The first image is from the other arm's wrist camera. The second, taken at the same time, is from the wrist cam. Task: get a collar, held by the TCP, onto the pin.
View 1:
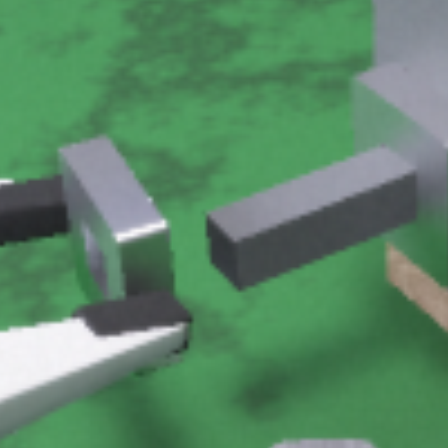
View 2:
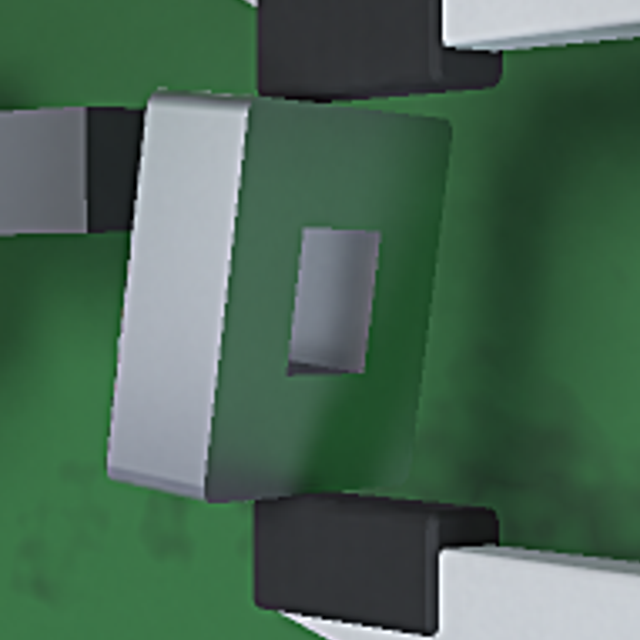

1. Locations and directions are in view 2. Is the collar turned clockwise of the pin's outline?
Yes.
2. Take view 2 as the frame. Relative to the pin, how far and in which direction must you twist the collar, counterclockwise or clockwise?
Twist it 2.4° counterclockwise.
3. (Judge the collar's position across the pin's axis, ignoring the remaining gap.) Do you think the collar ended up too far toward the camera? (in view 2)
No
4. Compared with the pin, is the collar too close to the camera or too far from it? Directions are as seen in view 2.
Too far
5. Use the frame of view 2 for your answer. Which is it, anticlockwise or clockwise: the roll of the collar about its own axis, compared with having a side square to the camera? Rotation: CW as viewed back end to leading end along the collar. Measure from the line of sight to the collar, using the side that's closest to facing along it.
anticlockwise
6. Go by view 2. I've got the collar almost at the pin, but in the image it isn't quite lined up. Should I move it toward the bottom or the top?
top
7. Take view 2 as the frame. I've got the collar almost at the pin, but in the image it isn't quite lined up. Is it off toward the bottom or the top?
bottom
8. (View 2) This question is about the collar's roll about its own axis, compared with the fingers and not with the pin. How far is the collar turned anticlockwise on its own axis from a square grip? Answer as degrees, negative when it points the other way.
0.0
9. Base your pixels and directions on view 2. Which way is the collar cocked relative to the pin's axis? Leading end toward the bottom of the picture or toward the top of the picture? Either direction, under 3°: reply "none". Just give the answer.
up
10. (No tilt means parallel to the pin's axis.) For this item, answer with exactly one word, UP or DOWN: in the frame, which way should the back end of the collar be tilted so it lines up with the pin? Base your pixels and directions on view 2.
UP
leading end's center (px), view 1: x=144, y=248
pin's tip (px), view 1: x=222, y=252
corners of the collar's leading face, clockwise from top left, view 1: x=105, y=131, x=169, y=224, x=183, y=365, x=123, y=270
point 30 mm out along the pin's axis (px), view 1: x=51, y=319
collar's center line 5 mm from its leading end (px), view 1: x=115, y=257
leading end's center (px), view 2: x=234, y=287
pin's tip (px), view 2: x=123, y=169
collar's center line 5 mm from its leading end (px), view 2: x=293, y=296
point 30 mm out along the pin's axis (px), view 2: x=498, y=154
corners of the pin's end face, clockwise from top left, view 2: x=84, y=106, x=158, y=108, x=160, y=230, x=86, y=232
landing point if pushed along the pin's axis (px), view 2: x=130, y=286
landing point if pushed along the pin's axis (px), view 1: x=194, y=229
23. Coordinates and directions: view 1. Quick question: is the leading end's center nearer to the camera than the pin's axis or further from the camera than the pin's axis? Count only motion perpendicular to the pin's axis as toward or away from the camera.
further
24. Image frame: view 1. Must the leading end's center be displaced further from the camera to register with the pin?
no
